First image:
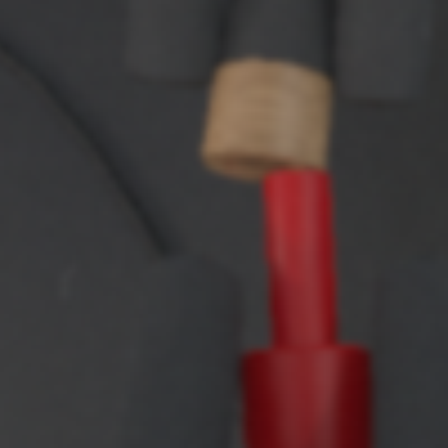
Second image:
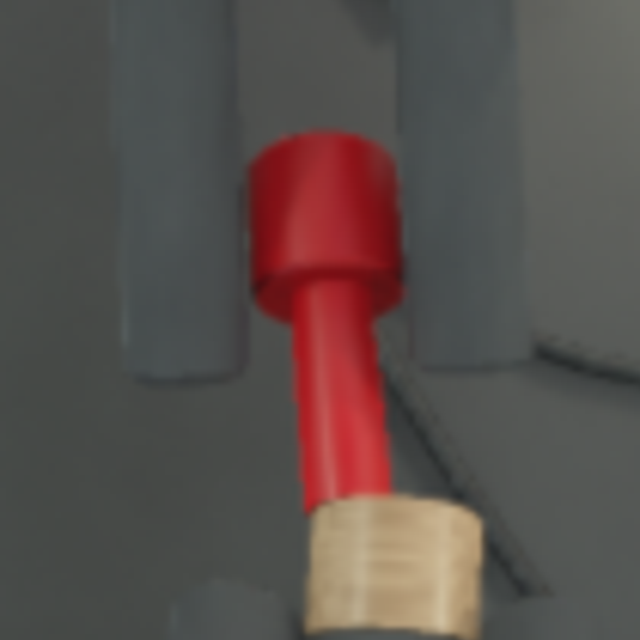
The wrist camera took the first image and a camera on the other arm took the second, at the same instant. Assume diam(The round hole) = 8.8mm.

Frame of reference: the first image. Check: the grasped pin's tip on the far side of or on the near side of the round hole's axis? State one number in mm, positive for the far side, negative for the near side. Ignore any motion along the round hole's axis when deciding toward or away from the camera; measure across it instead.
-0.6
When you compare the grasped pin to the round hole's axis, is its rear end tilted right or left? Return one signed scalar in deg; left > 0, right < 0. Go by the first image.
-8.7
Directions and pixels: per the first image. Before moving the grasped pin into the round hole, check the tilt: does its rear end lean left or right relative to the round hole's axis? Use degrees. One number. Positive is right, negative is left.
8.7
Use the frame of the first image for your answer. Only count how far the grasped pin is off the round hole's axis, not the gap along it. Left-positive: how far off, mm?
-4.3 mm
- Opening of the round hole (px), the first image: (262, 168)
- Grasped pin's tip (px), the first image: (296, 177)
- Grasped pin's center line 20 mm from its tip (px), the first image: (304, 338)
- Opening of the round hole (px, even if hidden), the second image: (397, 521)
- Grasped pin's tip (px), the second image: (349, 510)
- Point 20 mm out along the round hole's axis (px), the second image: (408, 320)
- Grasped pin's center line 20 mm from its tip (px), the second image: (332, 312)
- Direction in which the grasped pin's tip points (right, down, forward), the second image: [0.13, 0.78, -0.61]
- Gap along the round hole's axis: 0.7 mm
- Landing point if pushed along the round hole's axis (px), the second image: (349, 518)
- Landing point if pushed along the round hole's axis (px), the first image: (297, 171)
